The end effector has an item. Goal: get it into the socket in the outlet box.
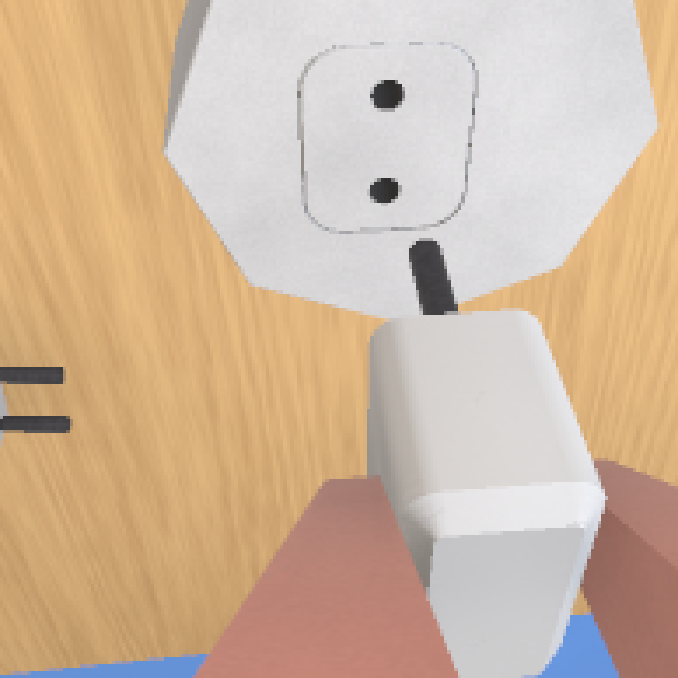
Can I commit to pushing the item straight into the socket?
Yes. It's lined up and straight, so slide it straight in.
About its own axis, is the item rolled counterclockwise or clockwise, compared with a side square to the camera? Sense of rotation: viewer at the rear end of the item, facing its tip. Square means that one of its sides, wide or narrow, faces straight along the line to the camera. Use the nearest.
Clockwise
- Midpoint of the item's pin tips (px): (420, 304)
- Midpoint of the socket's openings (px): (386, 145)
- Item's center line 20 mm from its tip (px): (445, 412)
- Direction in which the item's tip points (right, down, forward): [-0.09, -0.66, 0.74]
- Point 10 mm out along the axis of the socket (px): (393, 177)
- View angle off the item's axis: 42 degrees
